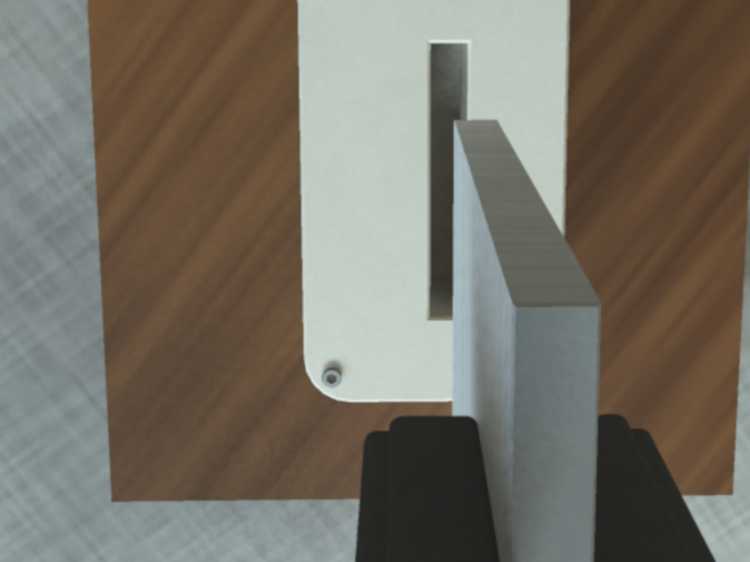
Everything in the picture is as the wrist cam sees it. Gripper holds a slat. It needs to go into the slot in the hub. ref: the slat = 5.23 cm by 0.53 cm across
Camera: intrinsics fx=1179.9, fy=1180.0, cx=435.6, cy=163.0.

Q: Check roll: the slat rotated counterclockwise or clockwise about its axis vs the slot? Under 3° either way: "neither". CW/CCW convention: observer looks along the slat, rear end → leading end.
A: neither
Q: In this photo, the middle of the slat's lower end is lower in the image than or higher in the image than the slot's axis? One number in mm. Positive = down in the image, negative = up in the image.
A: +2.6
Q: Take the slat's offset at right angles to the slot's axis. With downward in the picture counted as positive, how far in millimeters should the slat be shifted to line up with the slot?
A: -2.6 mm
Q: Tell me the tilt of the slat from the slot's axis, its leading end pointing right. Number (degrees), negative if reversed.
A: 0
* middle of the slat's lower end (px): (473, 321)
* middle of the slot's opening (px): (448, 183)
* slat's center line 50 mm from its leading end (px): (508, 500)
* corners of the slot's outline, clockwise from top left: (430, 43), (468, 43), (466, 317), (429, 317)
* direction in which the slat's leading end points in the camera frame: [-0.03, -0.18, 0.98]
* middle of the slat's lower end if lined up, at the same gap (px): (473, 302)
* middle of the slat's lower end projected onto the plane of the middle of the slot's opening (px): (449, 196)
